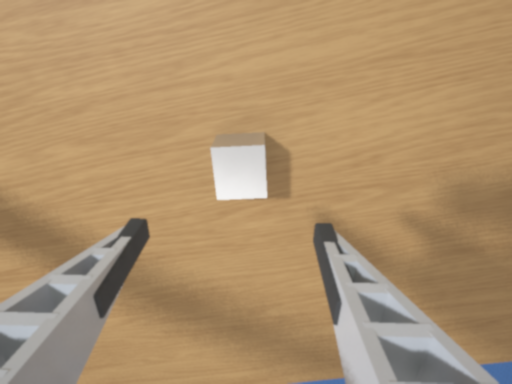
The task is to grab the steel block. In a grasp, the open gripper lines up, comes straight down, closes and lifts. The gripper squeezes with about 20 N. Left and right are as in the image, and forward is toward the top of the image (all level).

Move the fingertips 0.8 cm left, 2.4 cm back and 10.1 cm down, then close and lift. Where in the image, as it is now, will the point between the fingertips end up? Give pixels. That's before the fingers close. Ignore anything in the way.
[235, 177]

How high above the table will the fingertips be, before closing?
3.5 cm

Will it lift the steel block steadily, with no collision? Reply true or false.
false

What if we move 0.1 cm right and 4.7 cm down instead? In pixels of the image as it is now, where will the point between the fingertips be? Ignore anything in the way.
[240, 177]

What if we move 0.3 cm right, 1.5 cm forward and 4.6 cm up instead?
[224, 291]
